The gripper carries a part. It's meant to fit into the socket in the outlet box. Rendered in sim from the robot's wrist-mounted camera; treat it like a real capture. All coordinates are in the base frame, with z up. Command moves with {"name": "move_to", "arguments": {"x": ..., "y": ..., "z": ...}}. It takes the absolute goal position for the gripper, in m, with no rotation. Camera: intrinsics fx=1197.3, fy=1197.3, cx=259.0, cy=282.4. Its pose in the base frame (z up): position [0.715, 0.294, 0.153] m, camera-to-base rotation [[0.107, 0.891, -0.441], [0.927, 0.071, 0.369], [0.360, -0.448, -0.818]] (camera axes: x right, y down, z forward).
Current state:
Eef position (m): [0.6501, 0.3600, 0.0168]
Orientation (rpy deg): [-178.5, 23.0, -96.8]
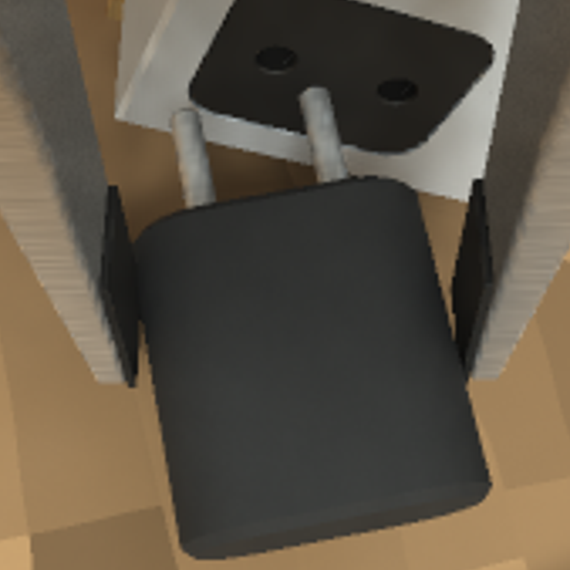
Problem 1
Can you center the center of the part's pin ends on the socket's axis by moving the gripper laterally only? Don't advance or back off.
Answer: {"name": "move_to", "arguments": {"x": 0.6515, "y": 0.3707, "z": 0.0244}}
